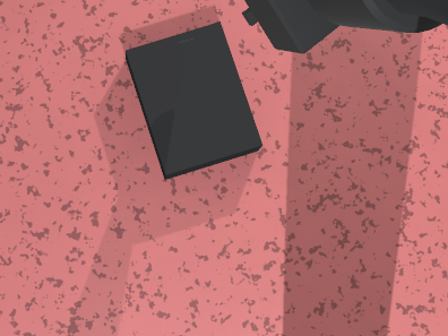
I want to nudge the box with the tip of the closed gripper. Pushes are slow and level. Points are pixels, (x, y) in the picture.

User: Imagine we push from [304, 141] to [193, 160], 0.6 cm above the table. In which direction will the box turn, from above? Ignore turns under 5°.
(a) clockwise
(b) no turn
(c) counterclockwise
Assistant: a
